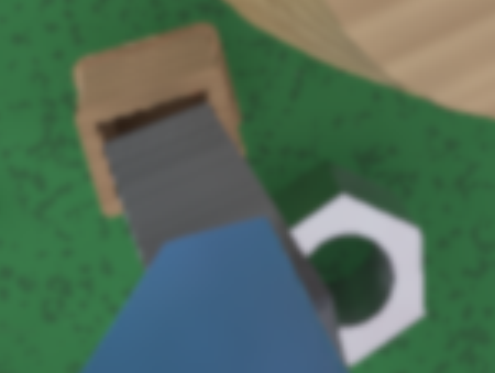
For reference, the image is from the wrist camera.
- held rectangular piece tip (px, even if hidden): [163, 151]
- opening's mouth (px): [162, 142]
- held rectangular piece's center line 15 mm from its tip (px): [181, 189]
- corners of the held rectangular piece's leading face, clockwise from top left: [107, 144], [203, 105], [217, 158], [124, 197]
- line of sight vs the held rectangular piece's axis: 34°
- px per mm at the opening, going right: 4.3
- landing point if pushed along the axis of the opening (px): [162, 142]

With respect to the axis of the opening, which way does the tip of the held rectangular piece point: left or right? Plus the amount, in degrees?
12° left

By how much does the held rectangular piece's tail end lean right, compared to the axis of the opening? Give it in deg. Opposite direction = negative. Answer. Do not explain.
+12

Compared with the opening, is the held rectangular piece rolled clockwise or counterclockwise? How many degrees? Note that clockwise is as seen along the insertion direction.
0°

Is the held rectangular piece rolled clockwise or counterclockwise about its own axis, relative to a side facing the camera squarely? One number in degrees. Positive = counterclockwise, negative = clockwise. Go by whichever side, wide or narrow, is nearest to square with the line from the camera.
-8

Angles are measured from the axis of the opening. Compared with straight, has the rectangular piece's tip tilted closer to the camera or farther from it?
Closer to the camera.
